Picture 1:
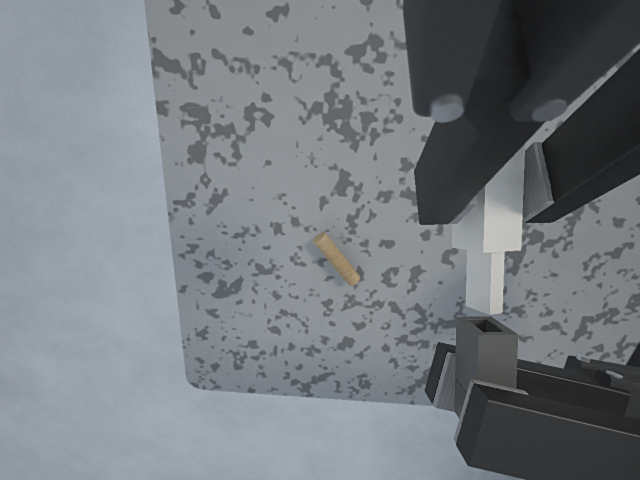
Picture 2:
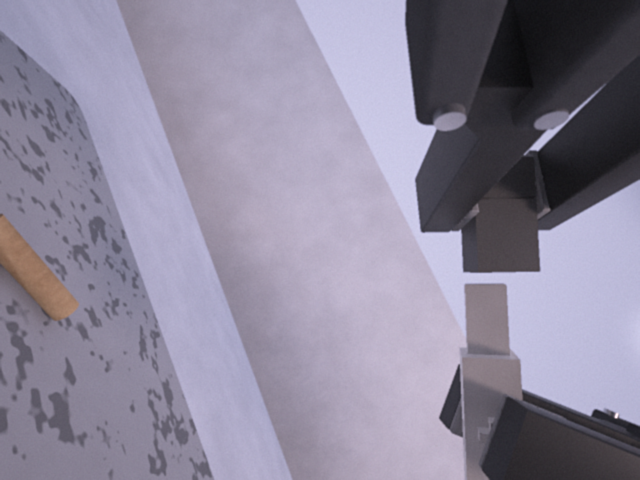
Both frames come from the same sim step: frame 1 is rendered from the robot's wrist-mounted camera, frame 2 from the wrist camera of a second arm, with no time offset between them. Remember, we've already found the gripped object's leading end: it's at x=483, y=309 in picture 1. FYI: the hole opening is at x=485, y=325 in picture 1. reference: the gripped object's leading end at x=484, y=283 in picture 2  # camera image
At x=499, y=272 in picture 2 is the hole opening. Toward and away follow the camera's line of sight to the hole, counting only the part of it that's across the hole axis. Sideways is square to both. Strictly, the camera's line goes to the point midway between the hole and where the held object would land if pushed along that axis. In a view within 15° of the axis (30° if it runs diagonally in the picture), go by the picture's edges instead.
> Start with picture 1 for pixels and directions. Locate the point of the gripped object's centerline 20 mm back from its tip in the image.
x=485, y=242
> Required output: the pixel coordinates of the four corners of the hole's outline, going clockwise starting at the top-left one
x=467, y=319, x=486, y=318, x=504, y=331, x=483, y=332
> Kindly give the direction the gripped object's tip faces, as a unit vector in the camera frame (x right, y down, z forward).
[0.01, 0.99, 0.10]
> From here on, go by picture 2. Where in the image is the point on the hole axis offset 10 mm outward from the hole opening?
x=501, y=309
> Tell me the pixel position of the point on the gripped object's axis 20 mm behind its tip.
x=487, y=360
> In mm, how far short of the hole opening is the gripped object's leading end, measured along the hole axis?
3.0 mm
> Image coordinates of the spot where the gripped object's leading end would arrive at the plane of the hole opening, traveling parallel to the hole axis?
x=484, y=272
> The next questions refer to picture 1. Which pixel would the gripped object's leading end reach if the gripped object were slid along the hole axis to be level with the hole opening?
x=483, y=319
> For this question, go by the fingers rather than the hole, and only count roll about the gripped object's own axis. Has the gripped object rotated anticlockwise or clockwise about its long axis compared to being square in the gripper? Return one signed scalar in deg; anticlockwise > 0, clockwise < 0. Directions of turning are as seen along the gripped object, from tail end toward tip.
18
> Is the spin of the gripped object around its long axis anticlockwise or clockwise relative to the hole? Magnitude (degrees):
18° anticlockwise
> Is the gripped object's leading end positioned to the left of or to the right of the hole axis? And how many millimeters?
0.6 mm left
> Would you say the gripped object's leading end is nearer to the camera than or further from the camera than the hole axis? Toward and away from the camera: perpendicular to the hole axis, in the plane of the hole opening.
further
